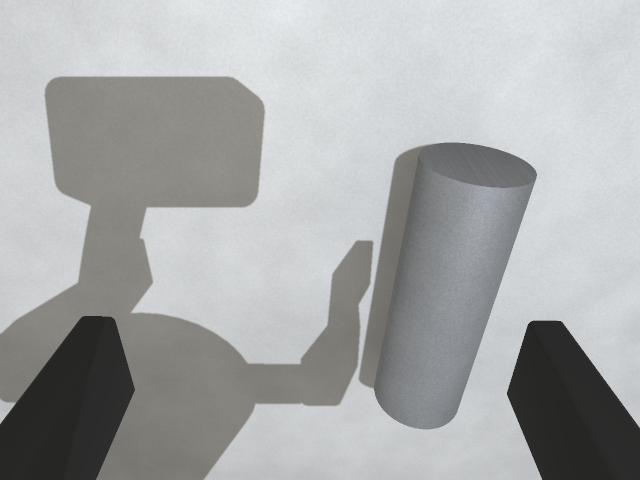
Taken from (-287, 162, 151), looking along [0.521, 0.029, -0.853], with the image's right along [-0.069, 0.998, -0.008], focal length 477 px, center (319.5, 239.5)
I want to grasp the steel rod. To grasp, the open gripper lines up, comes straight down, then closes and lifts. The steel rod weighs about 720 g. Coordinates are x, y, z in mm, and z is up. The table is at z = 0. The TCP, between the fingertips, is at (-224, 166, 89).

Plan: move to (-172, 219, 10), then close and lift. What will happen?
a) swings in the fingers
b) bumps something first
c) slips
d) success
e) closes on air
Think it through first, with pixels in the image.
Open fingertips: (358, 312) and (542, 314)
Their height above the table: 10 mm
Way in: clear.
The fingers overlap it by 25 mm from their tips.
Width at the pads: 34 mm
Once gripped, the pads press on it head-on.
Weight: about 720 g
Center of mass: (441, 295), 15 mm horizontally from the middle of where it's gripped
The pads can hold that.
Answer: d
